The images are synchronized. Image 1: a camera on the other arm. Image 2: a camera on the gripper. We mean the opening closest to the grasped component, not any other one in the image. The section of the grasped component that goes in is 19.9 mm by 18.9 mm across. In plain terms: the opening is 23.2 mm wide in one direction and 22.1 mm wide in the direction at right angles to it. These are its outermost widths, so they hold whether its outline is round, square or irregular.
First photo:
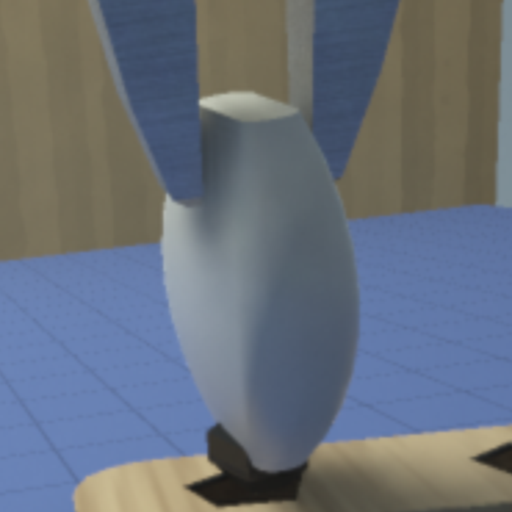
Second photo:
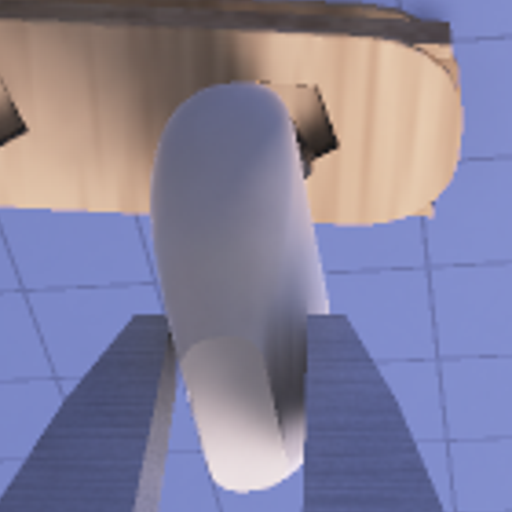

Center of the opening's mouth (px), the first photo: (246, 486)
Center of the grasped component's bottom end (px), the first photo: (262, 479)
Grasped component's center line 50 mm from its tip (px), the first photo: (251, 238)
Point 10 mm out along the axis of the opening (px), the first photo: (244, 439)
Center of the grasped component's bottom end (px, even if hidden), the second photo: (256, 130)
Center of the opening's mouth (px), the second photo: (274, 127)
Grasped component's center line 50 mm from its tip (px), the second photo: (244, 302)
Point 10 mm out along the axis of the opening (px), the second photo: (270, 164)
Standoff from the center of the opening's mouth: 1.2 mm
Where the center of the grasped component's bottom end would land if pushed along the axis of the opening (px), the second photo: (257, 126)
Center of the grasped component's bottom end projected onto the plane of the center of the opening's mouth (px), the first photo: (262, 485)
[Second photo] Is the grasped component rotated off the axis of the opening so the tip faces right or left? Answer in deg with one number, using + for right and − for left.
-2
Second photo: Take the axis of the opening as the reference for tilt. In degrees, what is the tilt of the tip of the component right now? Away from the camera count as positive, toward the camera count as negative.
+11°
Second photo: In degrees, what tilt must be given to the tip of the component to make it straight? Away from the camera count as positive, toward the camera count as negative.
-11°
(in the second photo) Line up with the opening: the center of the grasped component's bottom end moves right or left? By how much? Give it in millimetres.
Right, 3.2 mm
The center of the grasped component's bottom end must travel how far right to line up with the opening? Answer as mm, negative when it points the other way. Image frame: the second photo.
+3.2
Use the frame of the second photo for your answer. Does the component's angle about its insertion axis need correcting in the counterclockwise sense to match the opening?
No.
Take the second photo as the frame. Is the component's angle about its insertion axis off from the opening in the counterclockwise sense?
Yes.
